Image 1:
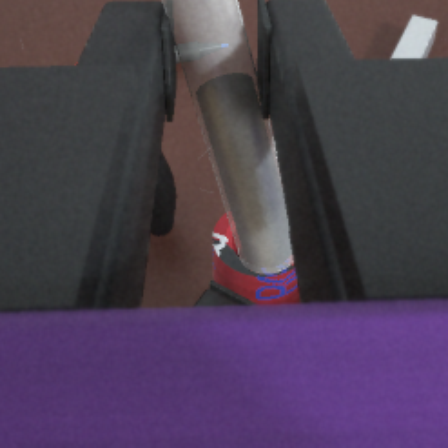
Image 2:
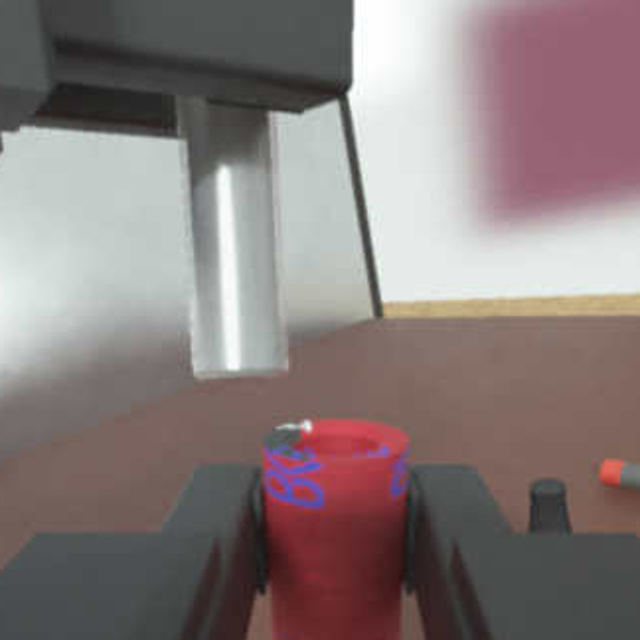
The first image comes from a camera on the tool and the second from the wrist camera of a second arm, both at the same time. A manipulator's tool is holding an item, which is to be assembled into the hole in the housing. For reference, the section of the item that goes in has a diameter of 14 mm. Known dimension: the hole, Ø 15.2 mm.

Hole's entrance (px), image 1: [260, 236]
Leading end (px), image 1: [271, 252]
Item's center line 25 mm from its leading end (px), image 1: [244, 156]
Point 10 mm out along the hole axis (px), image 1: [261, 206]
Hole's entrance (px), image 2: [335, 438]
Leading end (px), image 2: [241, 379]
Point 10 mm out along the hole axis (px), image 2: [335, 381]
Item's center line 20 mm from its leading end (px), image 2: [234, 241]
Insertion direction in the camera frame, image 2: [0.00, 0.93, 0.35]
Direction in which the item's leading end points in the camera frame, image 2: [0.04, 0.99, 0.10]
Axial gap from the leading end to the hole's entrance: 12.4 mm
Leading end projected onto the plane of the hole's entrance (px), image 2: [246, 457]
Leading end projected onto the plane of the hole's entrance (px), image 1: [270, 292]

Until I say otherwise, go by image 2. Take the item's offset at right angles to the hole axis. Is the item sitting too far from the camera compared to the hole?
No

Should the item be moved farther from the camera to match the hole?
Yes

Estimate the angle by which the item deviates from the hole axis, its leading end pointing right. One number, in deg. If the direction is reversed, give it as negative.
1

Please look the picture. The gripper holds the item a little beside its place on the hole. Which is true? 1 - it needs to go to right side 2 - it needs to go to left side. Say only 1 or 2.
1

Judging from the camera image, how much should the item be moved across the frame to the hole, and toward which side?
14.6 mm toward the right

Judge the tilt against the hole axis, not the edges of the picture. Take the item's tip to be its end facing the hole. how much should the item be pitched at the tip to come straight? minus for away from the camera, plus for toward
-15°

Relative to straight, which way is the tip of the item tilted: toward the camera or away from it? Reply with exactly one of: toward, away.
toward

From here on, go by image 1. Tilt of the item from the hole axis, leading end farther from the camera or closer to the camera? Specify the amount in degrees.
5 degrees closer

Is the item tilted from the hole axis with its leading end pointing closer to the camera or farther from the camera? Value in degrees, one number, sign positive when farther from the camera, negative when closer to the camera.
-5
